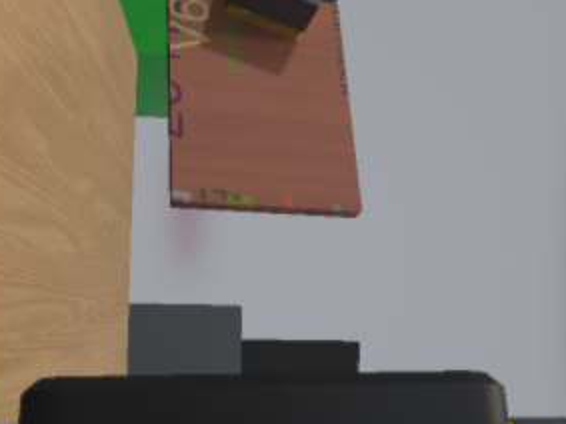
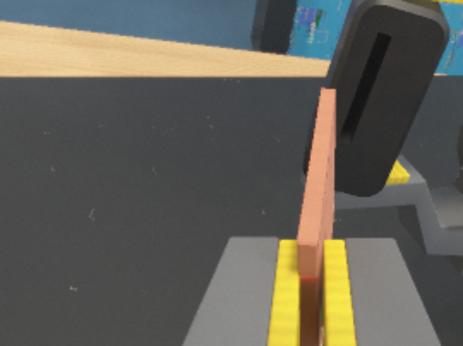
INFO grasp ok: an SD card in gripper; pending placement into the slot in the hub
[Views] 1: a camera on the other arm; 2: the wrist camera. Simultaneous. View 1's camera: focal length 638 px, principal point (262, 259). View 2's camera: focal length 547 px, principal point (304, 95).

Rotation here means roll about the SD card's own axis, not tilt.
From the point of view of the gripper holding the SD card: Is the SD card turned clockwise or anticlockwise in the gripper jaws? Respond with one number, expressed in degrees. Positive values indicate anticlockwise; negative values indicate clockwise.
1
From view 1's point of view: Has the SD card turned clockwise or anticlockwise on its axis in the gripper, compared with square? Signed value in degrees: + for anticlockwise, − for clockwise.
-1
